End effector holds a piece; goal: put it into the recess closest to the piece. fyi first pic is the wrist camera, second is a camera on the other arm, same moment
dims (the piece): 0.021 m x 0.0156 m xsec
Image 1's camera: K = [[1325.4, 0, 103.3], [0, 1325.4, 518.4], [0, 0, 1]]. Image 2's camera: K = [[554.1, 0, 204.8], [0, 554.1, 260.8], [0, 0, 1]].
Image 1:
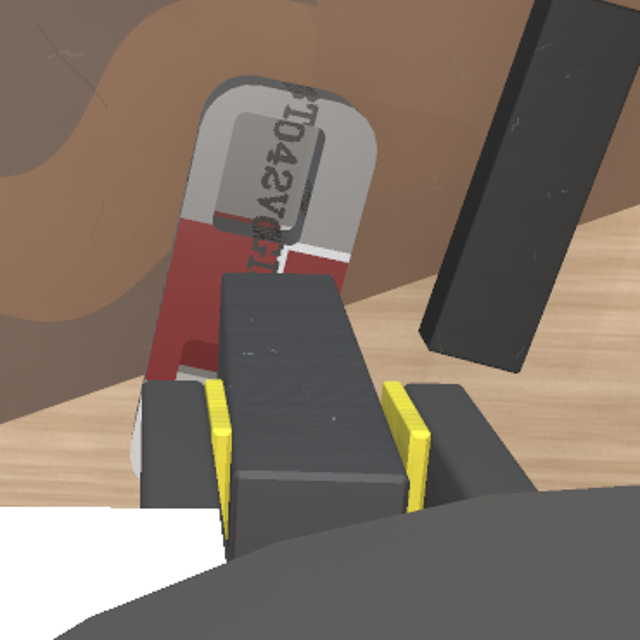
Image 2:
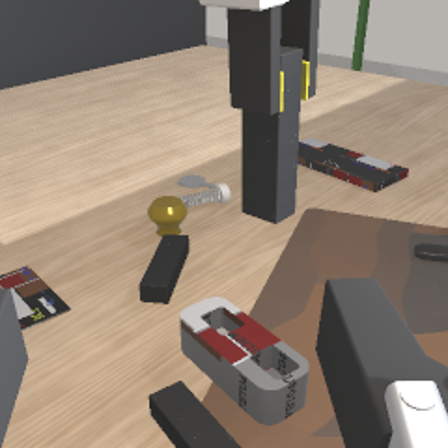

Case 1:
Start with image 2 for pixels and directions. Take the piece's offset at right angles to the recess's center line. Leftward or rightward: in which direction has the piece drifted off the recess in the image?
Leftward
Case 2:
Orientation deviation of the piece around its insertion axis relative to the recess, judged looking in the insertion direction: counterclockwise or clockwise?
counterclockwise
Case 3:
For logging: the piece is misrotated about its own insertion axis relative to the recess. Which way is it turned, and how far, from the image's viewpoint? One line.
counterclockwise 11 degrees
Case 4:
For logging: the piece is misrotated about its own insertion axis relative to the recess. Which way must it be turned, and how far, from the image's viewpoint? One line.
clockwise 11 degrees
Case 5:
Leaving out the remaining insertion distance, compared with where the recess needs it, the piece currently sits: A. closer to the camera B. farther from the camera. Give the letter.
B
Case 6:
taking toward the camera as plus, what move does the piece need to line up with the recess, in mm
+7.6 mm
